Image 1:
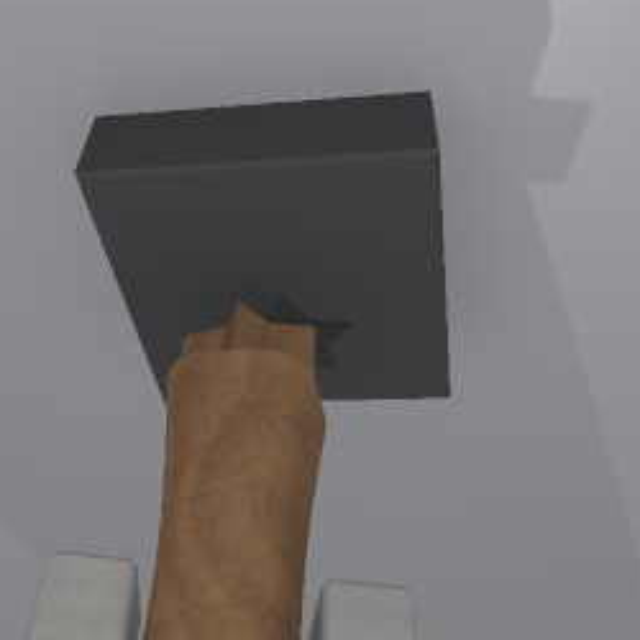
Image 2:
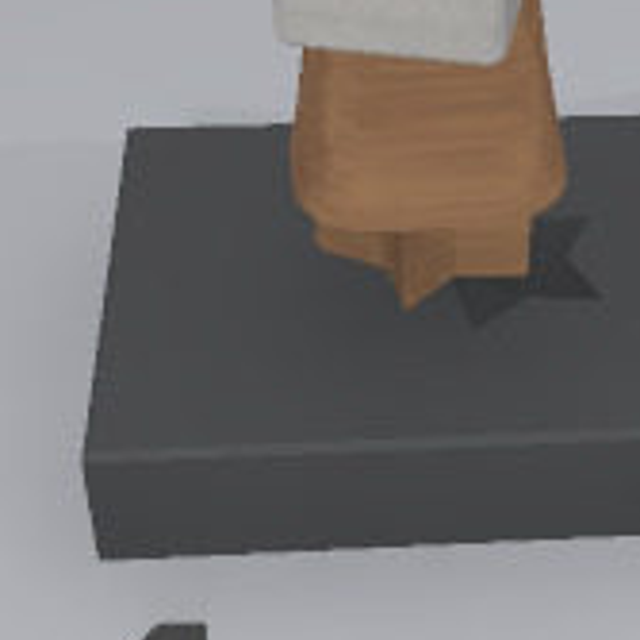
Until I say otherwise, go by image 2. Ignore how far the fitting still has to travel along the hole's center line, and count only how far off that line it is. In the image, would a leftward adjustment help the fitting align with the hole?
No
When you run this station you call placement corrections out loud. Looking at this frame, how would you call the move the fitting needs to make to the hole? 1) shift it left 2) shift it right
2
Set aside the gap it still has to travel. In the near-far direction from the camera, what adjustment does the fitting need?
Move it farther from the camera.
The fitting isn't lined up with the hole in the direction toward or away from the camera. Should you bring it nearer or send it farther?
Farther
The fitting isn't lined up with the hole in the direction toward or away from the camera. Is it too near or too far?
Too near
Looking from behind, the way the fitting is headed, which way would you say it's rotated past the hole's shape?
Counterclockwise.
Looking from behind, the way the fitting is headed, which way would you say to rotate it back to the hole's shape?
Clockwise.
